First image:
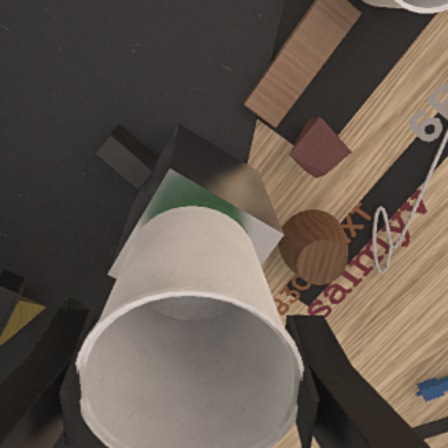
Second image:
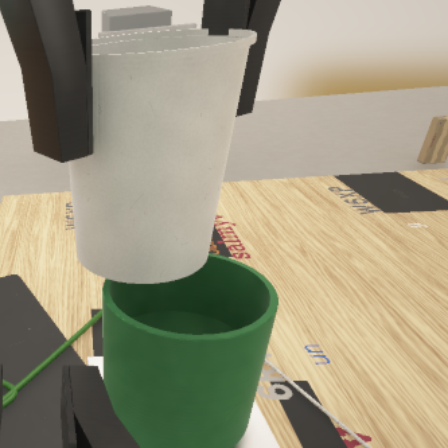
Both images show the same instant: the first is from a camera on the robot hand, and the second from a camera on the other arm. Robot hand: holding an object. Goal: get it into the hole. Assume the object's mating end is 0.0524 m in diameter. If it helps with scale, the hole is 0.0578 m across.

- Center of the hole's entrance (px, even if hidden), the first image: [192, 313]
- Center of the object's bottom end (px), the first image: [192, 266]
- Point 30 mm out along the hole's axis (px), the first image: [192, 354]
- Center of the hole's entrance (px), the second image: [186, 288]
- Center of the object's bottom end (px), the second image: [140, 250]
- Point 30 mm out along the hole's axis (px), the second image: [195, 214]
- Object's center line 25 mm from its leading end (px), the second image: [143, 192]
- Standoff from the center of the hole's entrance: 5.8 mm
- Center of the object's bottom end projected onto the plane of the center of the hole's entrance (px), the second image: [140, 263]
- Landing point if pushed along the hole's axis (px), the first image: [192, 260]
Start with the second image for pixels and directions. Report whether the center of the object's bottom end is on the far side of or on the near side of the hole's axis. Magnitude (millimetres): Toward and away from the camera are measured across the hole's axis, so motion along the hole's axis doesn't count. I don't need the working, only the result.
Far side, 18.0 mm
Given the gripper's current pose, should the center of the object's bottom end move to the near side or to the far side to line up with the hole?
Near side
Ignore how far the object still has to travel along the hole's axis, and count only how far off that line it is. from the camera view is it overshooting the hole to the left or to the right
to the left
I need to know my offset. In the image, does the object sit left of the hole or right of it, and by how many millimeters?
Left of it, 18.6 mm
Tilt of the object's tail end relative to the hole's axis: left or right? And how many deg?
0°
